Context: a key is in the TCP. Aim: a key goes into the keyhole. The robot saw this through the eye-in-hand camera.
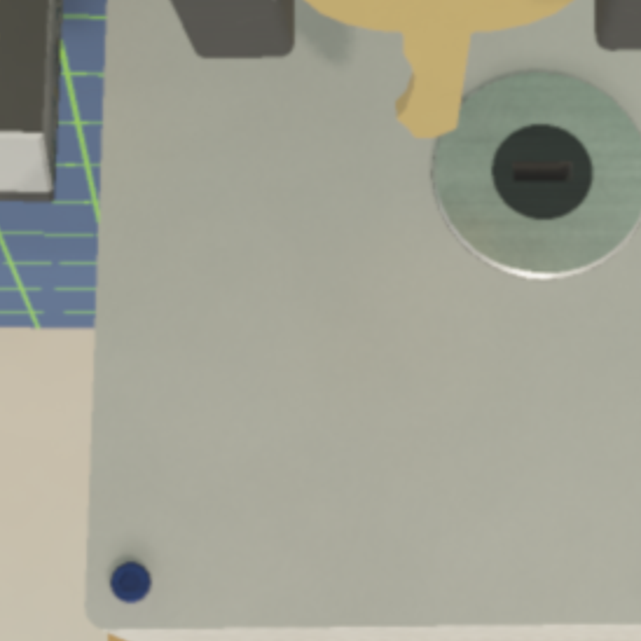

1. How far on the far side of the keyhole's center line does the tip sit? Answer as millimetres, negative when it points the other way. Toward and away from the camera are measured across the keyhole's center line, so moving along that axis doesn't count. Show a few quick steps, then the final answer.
Tip at (424, 129), keyhole at (542, 171)
Gap along the axis ≈ 19.9 mm
Pushed straight in, it lands at (418, 186)
Its miss has a component of 38.8 px towards the camera
Scale that way ≈ 7.4 px/mm
Offset = 38.8 / 7.4 = 5.2 mm
Answer: -5.2
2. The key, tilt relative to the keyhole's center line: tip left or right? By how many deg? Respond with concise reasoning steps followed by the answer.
Tip at (424, 129)
30 mm back along its center line: (435, 17)
If it were straight, that would be at (434, 17)
The difference has a component of 1.0 px right
At about 10.23 px/mm, that's 1.0 / 10.23 = 0.1 mm
Its tail end leans asin(0.1 / 30) = 0° that way
Answer: 0°
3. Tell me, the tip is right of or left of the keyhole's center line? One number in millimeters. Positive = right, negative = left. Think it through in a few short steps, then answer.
Tip at (424, 129), keyhole at (542, 171)
Gap along the axis ≈ 19.9 mm
Pushed straight in, it lands at (418, 186)
Its miss has a component of 118.3 px left
Scale that way ≈ 7.84 px/mm
Offset = 118.3 / 7.84 = 15.1 mm
Answer: -15.1
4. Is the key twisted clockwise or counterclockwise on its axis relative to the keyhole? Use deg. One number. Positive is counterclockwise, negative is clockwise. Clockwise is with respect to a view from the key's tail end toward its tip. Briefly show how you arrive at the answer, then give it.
Across its tip, its midline runs from (414, 129) to (433, 129)
Matched to the keyhole, that would run from (414, 129) to (433, 129)
So it's rolled about 0°
Answer: 0
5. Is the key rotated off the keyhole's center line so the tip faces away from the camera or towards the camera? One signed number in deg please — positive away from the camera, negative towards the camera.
0
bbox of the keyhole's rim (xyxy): [512, 161, 572, 181]
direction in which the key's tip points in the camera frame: [-0.03, 0.25, 0.97]
